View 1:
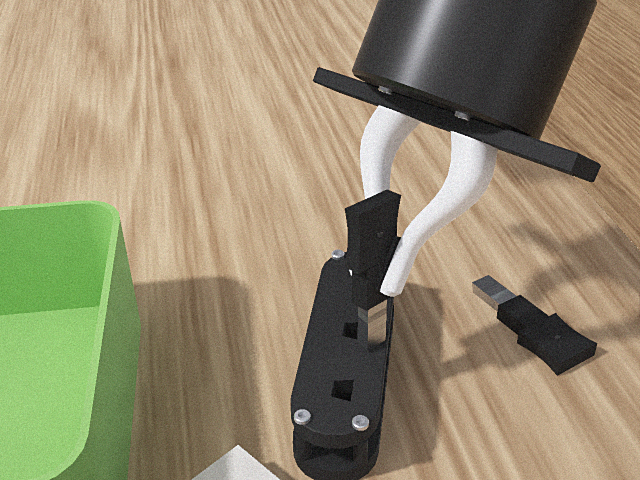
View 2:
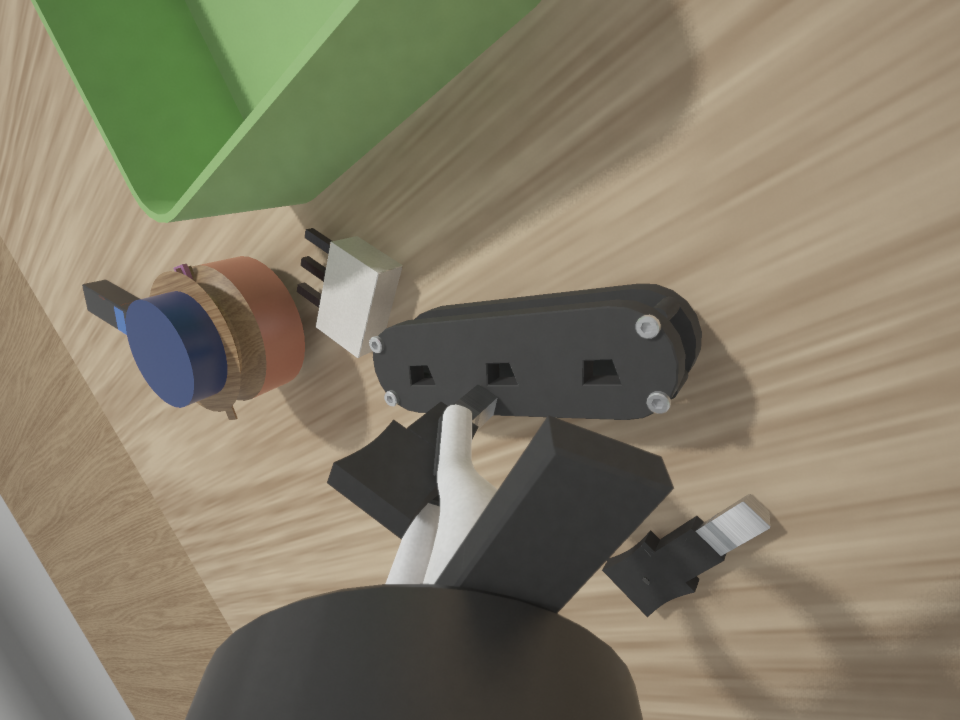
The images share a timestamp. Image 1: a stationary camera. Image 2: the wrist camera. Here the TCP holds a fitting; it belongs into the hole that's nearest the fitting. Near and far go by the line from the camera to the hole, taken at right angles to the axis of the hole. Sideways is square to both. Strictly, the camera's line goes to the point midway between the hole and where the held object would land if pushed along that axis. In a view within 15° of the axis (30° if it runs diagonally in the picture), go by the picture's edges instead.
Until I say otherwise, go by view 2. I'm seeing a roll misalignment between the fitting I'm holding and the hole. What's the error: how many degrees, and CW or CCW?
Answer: 38° CW

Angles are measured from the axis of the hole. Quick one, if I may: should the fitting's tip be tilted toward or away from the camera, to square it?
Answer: Toward

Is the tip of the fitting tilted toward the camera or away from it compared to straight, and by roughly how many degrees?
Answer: Away from the camera, 6°

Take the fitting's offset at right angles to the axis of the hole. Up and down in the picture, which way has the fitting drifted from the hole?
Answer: Down

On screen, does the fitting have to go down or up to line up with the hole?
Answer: Up

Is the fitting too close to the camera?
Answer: No.
